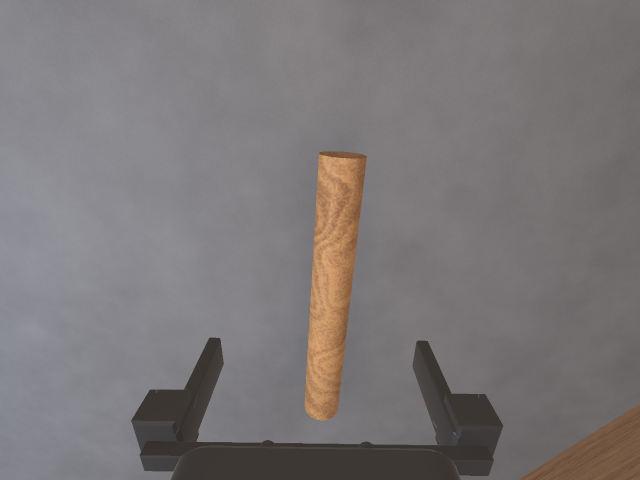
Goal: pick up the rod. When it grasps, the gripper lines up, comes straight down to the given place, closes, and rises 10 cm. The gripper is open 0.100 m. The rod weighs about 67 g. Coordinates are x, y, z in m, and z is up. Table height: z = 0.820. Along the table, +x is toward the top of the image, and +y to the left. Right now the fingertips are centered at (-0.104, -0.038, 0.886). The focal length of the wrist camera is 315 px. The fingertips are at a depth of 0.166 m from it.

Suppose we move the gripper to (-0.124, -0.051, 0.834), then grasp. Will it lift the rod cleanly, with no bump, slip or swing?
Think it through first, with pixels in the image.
Open fingertips: (267, 321) and (409, 323)
Their height above the table: 0.014 m
Way in: clear.
The fingers overlap it by 0.013 m from their tips.
Width at the pads: 0.026 m
Once gripped, the pads press on it about 10° from head-on.
Weight: about 67 g
Center of mass: (330, 301), 0.016 m horizontally from the middle of where it's gripped
The pads can hold that.
Answer: Yes.

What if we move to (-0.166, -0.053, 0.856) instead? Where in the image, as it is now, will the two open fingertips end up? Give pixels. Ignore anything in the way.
(268, 390) and (413, 392)

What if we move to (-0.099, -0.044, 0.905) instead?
(223, 372) and (440, 375)

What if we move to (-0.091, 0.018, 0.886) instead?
(111, 330) and (306, 332)

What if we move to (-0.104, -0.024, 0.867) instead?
(210, 326) and (382, 328)

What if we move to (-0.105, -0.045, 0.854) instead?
(250, 315) and (411, 317)

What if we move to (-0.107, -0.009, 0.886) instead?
(169, 354) and (359, 357)

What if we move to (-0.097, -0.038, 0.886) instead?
(221, 339) and (415, 341)

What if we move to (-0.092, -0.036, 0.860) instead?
(229, 302) and (400, 305)
